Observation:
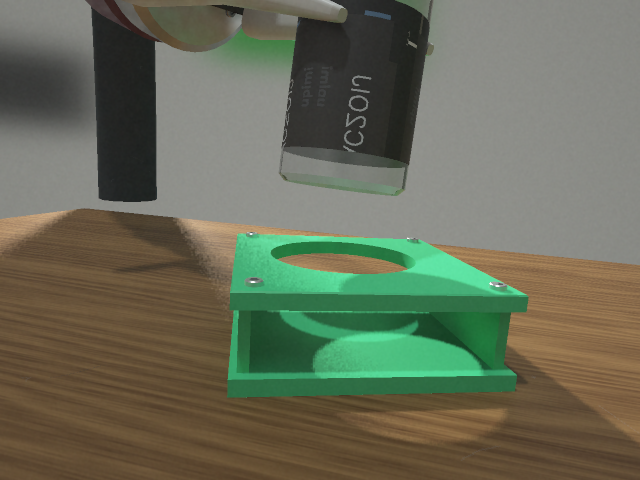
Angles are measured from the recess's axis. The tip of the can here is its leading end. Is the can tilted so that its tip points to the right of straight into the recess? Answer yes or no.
no
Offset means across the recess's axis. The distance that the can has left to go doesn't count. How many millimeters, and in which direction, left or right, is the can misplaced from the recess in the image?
2.2 mm, left
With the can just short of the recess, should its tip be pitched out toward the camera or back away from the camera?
Back away from the camera
